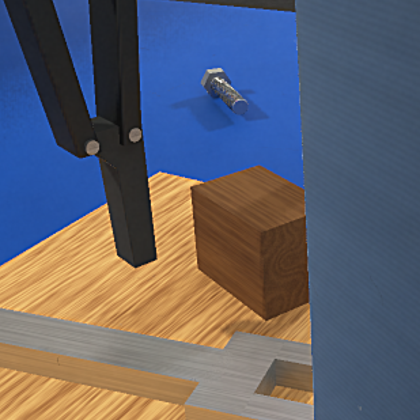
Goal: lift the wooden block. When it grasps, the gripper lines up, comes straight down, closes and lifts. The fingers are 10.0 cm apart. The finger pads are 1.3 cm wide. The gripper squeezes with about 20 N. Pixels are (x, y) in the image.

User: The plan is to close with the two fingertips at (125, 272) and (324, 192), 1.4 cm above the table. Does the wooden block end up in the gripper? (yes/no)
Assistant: yes
